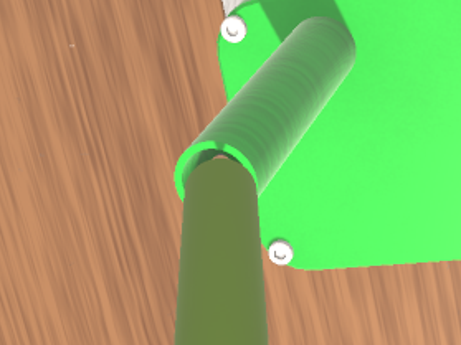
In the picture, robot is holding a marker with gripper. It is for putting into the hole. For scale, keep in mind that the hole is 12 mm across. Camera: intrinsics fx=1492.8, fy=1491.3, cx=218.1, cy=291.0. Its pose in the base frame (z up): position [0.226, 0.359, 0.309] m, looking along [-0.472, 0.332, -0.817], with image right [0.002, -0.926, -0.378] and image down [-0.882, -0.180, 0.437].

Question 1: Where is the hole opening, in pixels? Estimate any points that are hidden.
[215, 182]
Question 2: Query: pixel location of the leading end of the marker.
[220, 156]
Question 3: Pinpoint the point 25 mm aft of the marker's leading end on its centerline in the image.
[220, 205]
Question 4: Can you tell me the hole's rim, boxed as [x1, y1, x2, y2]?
[181, 148, 249, 215]
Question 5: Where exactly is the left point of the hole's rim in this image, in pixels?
[181, 178]
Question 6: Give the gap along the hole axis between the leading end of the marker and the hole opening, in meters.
0.0013
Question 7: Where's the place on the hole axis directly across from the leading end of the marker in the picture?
[213, 185]
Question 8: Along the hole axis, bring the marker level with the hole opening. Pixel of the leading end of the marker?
[222, 153]
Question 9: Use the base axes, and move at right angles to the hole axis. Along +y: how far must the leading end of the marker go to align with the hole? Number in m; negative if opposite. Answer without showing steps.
0.0012
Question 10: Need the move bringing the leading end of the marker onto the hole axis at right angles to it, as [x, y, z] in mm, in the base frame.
[-5.3, 1.2, 0.2]
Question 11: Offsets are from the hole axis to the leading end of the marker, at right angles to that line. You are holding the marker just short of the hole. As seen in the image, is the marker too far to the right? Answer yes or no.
Yes
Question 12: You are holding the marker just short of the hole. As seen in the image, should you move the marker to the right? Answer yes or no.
No
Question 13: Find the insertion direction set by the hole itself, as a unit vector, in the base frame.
[-0.02, 0.09, -1.00]
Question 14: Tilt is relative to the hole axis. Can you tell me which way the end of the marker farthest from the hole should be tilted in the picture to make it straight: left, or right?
Left
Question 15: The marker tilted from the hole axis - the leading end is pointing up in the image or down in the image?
down
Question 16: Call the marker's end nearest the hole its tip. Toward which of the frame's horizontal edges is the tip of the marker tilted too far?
Toward the bottom edge
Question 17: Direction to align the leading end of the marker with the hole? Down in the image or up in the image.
down
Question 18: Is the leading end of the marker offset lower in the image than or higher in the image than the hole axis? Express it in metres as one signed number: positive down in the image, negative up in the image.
-0.0053
